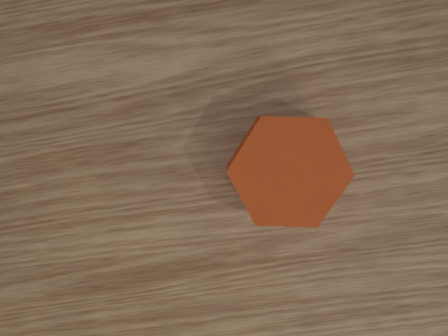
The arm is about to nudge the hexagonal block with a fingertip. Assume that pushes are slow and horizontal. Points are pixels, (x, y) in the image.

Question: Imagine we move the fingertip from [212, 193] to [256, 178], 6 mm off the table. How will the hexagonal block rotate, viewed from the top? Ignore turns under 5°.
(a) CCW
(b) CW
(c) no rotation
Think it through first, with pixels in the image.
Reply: In the image, it goes mostly right.
The center of mass is at [286, 170].
The push's line passes through the center of mass.
Pushing right, through the center of mass, slides it with almost no turn.
Answer: c
